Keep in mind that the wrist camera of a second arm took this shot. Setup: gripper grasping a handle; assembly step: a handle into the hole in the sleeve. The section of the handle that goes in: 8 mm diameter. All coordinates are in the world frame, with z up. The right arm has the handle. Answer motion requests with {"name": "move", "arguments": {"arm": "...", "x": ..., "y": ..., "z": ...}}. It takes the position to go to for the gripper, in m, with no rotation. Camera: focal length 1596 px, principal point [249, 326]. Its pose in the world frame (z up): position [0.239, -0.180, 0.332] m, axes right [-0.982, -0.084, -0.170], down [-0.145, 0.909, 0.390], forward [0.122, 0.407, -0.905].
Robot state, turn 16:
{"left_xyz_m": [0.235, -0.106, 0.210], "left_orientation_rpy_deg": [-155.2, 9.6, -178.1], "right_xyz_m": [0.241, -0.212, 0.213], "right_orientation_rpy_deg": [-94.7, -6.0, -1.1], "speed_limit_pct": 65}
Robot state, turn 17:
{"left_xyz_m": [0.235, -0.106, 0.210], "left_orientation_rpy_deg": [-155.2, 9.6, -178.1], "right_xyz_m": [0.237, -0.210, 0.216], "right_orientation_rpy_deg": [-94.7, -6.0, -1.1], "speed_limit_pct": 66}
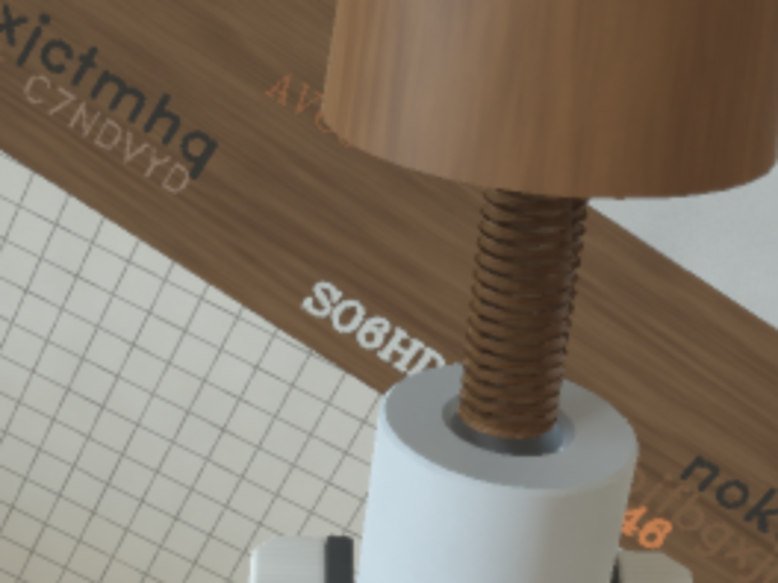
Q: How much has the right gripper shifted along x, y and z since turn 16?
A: [-0.004, 0.002, 0.003]
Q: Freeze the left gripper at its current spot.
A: {"name": "move", "arguments": {"arm": "left", "x": 0.235, "y": -0.106, "z": 0.210}}
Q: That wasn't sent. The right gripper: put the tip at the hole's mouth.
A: {"name": "move", "arguments": {"arm": "right", "x": 0.237, "y": -0.210, "z": 0.216}}
